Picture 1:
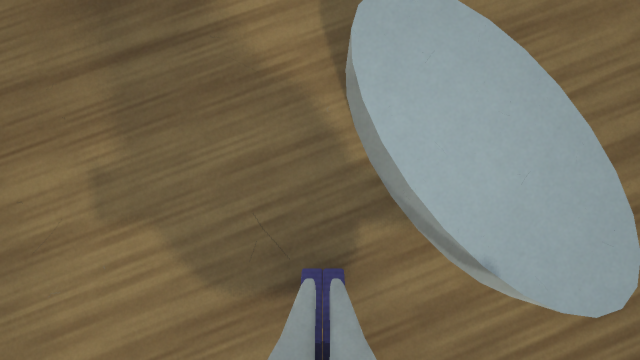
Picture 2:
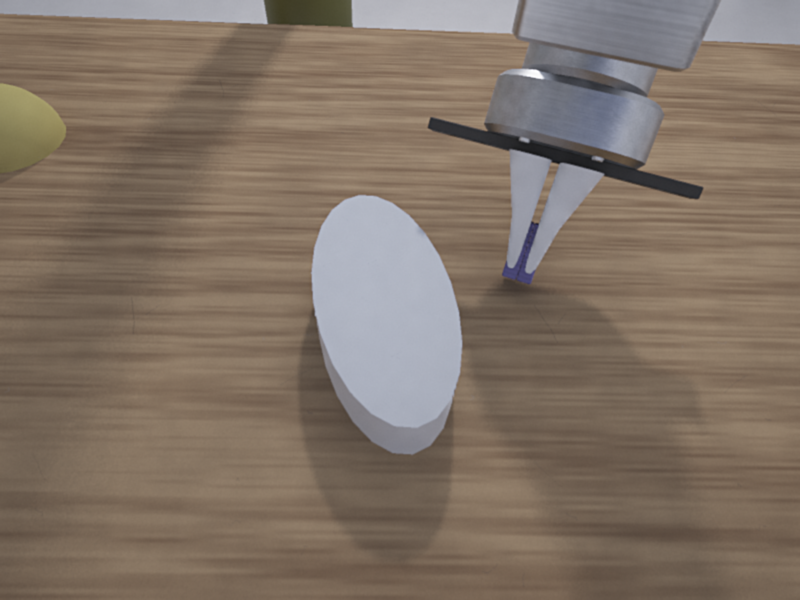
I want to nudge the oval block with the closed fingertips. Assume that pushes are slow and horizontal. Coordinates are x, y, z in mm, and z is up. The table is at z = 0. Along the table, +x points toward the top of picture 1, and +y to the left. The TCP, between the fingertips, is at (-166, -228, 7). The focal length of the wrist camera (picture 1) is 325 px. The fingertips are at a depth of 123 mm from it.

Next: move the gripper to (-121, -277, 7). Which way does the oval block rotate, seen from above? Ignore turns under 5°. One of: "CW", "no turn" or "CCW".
no turn
